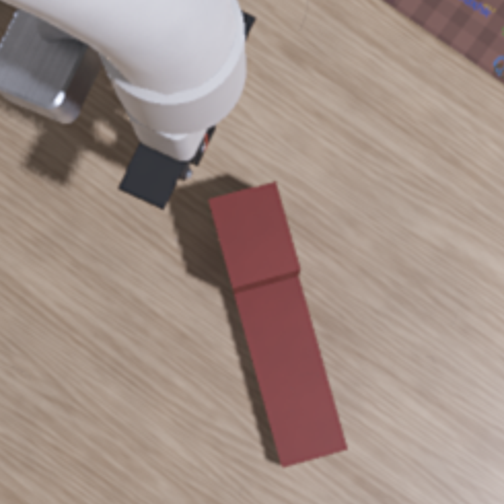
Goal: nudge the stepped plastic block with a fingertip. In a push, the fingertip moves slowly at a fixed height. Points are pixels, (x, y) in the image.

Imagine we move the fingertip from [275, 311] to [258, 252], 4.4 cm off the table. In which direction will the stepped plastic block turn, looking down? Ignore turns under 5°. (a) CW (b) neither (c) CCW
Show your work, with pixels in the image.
In the image, it goes mostly up.
The center of mass is at [269, 293]. Projected to the push's height, it's at [269, 288].
The push's line passes through the center of mass.
Pushing up, through the center of mass, slides it with almost no turn.
Answer: b
